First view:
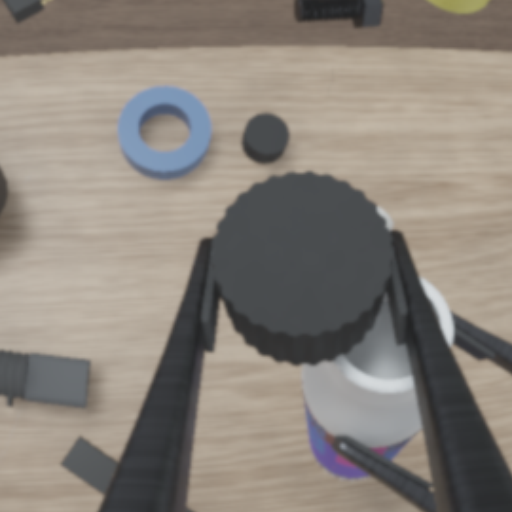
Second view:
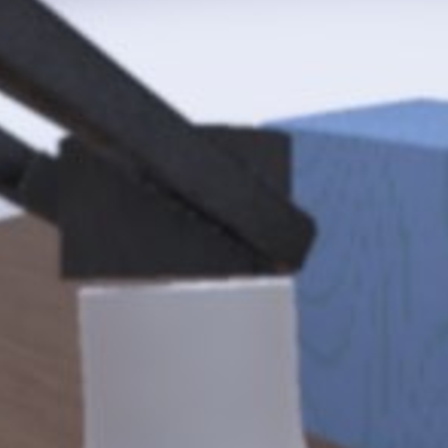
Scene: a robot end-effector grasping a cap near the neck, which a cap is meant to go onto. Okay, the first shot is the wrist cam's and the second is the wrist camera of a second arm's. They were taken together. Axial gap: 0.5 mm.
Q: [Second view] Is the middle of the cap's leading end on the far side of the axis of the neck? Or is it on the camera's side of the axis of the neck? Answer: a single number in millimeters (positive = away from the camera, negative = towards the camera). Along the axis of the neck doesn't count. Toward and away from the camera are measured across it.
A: +14
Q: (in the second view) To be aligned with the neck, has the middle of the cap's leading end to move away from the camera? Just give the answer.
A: no
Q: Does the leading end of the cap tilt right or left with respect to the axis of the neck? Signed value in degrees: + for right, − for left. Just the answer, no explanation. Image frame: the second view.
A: -2
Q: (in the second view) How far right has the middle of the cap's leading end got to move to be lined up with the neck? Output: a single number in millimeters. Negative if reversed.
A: +1
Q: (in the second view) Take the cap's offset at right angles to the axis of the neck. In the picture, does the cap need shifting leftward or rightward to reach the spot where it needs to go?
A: It needs shifting rightward.
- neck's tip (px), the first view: [388, 327]
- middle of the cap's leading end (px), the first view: [303, 289]
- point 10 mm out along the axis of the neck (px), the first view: [395, 305]
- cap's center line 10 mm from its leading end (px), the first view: [302, 261]
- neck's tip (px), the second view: [185, 283]
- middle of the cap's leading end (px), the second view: [176, 277]
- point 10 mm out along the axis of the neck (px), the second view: [180, 169]
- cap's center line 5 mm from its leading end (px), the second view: [175, 227]
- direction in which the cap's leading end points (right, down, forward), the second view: [0.02, 0.98, 0.21]
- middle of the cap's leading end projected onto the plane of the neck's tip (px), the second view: [177, 282]
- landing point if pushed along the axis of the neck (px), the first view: [303, 290]
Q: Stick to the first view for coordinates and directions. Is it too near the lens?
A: No
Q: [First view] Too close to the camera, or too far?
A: Too far.
